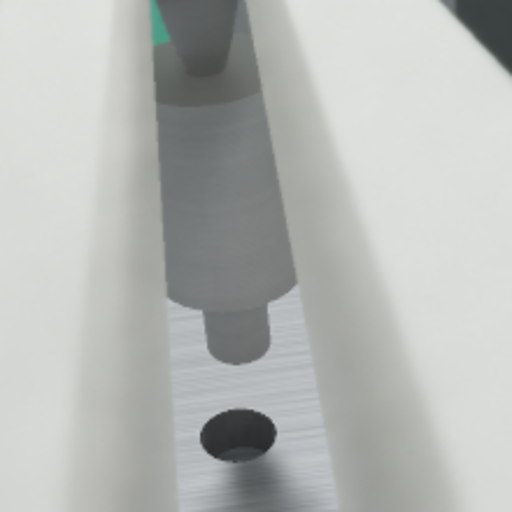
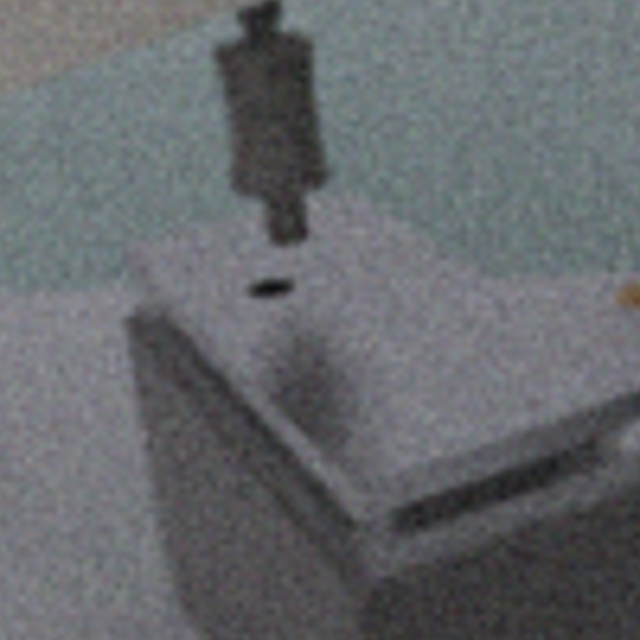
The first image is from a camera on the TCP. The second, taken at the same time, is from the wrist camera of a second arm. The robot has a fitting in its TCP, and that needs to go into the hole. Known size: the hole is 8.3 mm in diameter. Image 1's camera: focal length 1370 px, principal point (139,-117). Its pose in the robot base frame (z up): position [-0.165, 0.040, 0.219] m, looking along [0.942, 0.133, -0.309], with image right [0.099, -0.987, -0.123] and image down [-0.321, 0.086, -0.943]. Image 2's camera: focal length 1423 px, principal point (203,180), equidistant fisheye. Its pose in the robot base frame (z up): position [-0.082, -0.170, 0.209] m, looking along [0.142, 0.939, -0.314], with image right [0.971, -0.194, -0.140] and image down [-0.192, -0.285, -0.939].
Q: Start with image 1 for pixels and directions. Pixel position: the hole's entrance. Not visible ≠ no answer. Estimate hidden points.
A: (238,434)

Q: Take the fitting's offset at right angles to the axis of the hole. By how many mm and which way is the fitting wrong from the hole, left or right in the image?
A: 1.4 mm right

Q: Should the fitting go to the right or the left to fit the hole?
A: It should go to the left.

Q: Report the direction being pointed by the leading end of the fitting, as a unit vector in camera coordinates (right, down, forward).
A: [0.12, 0.94, 0.31]

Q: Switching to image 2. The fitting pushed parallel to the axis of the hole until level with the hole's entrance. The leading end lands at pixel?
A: (294,285)

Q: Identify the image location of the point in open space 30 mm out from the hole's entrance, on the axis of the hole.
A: (248,126)

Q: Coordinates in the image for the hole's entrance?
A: (270,288)

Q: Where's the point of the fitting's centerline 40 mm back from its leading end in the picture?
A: (258,15)

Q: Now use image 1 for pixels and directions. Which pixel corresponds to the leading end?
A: (239,345)

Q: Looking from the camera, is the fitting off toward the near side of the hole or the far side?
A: Far side

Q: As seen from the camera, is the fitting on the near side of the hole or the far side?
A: far

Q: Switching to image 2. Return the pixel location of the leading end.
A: (288,238)

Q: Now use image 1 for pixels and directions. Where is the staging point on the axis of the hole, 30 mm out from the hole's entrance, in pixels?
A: (209,202)

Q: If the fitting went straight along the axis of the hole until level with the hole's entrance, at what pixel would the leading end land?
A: (247,409)

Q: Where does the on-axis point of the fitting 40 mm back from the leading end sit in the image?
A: (200,22)

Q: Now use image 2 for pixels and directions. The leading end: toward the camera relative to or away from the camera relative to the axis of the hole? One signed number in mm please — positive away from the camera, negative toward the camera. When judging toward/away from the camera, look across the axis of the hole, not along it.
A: -0.1

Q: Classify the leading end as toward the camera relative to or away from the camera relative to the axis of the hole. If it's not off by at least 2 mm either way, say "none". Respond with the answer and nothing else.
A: none
